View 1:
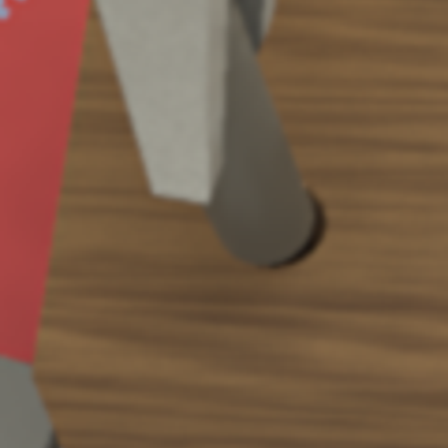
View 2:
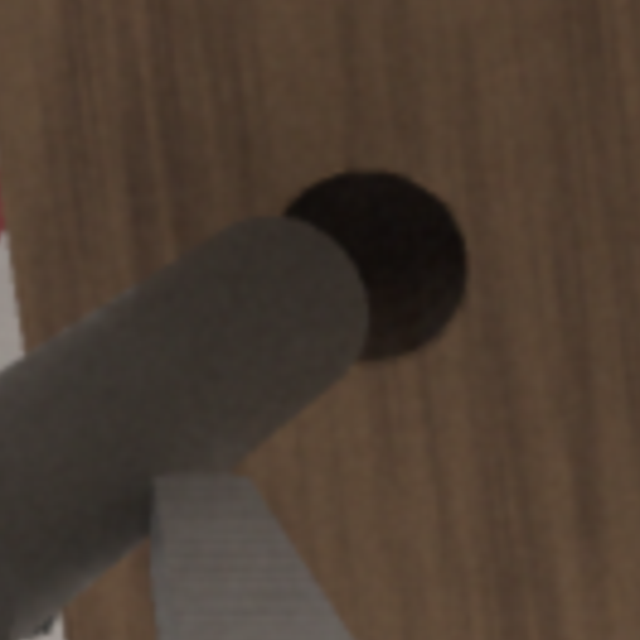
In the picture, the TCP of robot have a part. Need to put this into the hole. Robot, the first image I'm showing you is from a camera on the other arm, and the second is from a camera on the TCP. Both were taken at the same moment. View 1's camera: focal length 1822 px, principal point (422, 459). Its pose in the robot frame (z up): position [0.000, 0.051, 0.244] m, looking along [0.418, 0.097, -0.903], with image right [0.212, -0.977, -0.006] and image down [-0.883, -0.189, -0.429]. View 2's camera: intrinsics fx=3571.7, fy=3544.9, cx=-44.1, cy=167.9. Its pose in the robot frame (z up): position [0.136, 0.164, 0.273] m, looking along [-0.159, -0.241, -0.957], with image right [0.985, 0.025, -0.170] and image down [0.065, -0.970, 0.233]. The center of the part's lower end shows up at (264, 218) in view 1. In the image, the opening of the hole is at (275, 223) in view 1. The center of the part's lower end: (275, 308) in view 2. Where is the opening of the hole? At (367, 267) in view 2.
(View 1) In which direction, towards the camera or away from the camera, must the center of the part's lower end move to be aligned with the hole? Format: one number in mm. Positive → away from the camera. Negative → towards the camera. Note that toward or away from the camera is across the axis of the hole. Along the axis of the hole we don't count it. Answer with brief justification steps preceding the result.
View 1: tip at (264, 218), hole at (275, 223)
View 2: tip at (275, 308), hole at (367, 267)
Let g be the gap along the axis, d the offset away from view 1's camera, and s the offset to the right in view 1
s ≈ -1.4 mm
In view 1 it looks 0.8 mm out along the axis: 0.55 g + 0.84 d = 0.8
In view 2 it looks 4.0 mm out along the axis: 0.27 g - 0.5 d + 0.83 s = 4.0
Solving: g = 9.4 mm, d = -5.2 mm
Answer: 5.2
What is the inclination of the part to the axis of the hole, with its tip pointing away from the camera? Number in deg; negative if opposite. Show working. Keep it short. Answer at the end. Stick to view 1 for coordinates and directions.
Tip at (264, 218)
20 mm back along its center line: (236, 159)
If it were straight, that would be at (249, 124)
The difference has a component of 30.0 px towards the camera
At about 7.07 px/mm, that's 30.0 / 7.07 = 4.2 mm
Its rear end leans asin(4.2 / 20) = 12° that way, so its tip points away from the camera
Answer: 12
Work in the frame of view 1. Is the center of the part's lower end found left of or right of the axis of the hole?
left
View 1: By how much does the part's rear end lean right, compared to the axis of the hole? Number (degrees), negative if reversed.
-6
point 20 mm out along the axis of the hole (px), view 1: (262, 134)
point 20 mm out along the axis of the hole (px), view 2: (348, 350)
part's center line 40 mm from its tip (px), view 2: (47, 473)
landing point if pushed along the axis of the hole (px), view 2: (287, 271)
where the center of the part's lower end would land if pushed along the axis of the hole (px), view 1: (270, 257)
